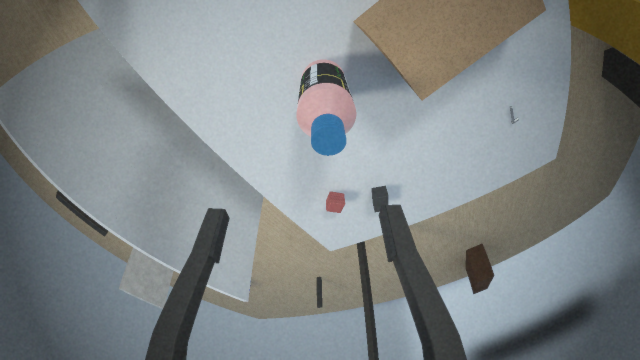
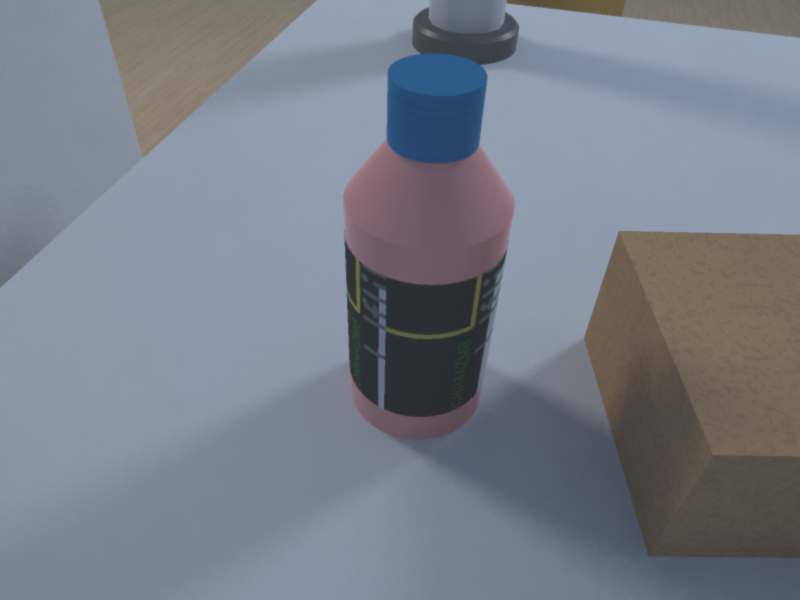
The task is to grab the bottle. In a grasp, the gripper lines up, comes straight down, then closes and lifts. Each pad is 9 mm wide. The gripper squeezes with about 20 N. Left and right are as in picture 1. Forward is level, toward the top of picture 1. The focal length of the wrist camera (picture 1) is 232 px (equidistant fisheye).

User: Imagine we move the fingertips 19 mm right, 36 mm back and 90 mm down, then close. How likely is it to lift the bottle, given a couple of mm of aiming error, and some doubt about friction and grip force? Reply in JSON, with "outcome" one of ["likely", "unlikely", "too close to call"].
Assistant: {"outcome": "unlikely"}
